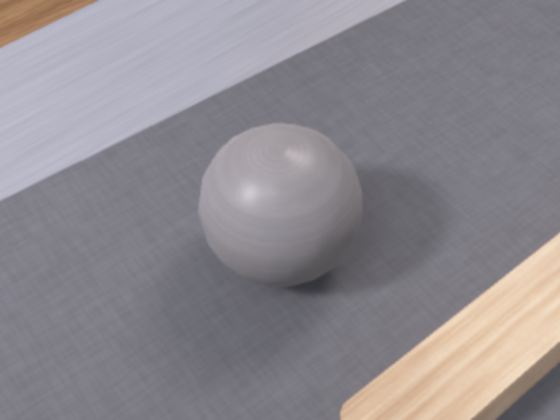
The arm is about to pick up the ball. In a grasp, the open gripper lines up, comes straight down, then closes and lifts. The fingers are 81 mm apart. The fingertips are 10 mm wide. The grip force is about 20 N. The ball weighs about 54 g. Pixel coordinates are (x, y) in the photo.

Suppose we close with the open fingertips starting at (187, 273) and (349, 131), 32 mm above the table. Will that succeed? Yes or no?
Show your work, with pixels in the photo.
Way in: clear.
The fingers overlap it by 23 mm from their tips.
Width at the pads: 54 mm
Once gripped, the pads press on it about 10° from head-on.
Weight: about 54 g
Center of mass: (281, 204), 1 mm horizontally from the middle of where it's gripped
The pads can hold that.
Answer: Yes
